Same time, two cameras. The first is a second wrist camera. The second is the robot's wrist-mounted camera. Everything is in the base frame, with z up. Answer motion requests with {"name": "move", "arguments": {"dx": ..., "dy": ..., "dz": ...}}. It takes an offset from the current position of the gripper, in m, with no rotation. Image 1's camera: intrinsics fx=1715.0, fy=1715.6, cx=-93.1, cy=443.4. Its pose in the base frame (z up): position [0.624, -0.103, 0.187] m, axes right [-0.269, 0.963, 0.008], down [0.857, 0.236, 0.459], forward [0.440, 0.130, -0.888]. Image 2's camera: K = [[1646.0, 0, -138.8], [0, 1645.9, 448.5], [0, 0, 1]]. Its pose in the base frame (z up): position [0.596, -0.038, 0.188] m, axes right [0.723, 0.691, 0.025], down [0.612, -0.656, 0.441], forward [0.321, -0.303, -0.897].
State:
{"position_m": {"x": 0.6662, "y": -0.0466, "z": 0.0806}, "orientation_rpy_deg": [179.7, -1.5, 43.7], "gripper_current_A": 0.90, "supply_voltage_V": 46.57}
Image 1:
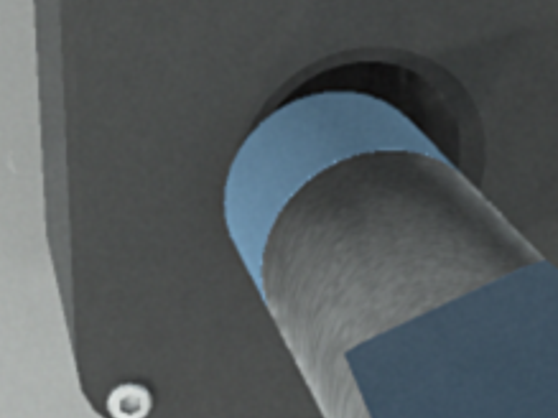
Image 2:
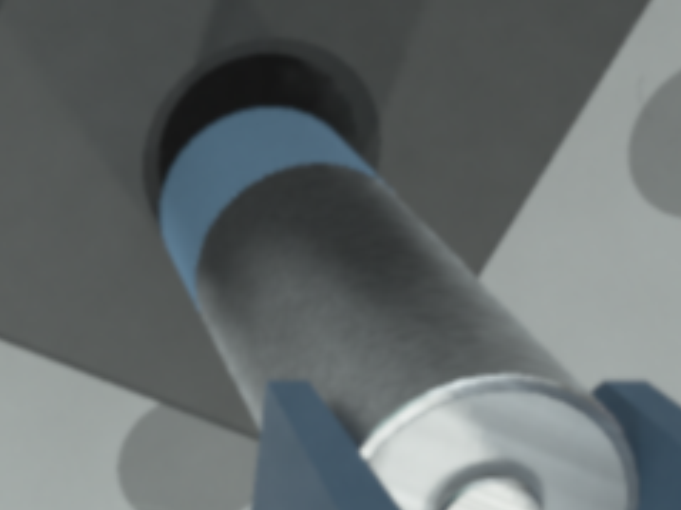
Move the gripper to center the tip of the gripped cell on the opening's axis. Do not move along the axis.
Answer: {"name": "move", "arguments": {"dx": -0.0025, "dy": 0.0034, "dz": 0.0000}}
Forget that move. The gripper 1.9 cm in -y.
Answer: {"name": "move", "arguments": {"dx": 0.0000, "dy": -0.0190, "dz": 0.0000}}
